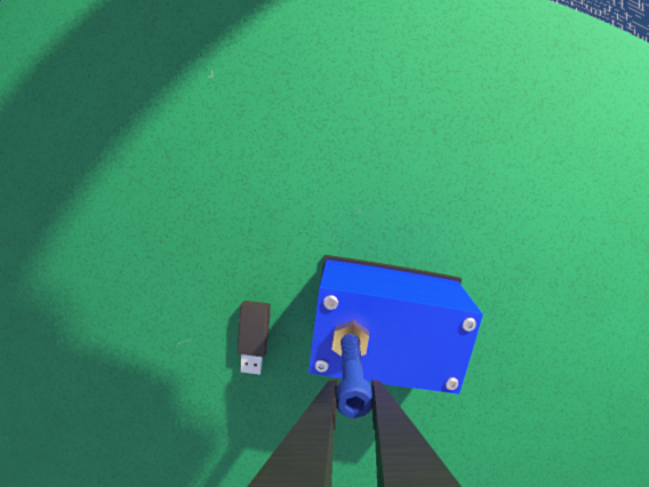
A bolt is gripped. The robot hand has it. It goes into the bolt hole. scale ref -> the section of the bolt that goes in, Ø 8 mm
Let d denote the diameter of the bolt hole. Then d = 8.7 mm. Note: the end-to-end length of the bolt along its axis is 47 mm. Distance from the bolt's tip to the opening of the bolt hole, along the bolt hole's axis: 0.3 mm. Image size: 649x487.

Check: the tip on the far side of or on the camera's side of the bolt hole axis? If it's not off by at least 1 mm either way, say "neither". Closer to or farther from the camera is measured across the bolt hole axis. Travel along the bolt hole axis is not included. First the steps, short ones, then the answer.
Tip at (350, 341), bolt hole at (350, 342)
Gap along the axis ≈ 0.3 mm
Pushed straight in, it lands at (350, 341)
Its miss has a component of 1.3 px towards the camera
Scale that way ≈ 2.13 px/mm
Offset = 1.3 / 2.13 = 0.6 mm
So: neither
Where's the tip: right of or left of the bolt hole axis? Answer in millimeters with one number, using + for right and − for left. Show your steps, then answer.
Tip at (350, 341), bolt hole at (350, 342)
Gap along the axis ≈ 0.3 mm
Pushed straight in, it lands at (350, 341)
Its miss has a component of 0.1 px left
Scale that way ≈ 2.34 px/mm
Offset = 0.1 / 2.34 = 0.0 mm
So: 0.0
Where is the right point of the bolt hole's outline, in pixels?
(360, 343)
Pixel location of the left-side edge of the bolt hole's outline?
(340, 342)
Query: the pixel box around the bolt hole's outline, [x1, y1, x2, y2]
[340, 333, 360, 352]
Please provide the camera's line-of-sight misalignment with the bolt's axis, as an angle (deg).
26 deg
